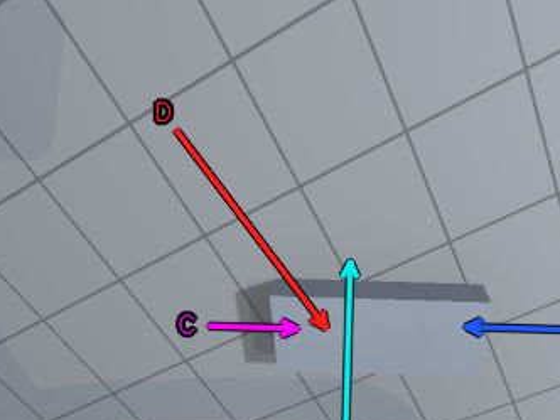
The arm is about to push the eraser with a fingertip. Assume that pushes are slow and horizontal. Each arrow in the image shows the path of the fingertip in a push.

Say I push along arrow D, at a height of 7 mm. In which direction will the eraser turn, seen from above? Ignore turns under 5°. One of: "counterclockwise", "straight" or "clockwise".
counterclockwise
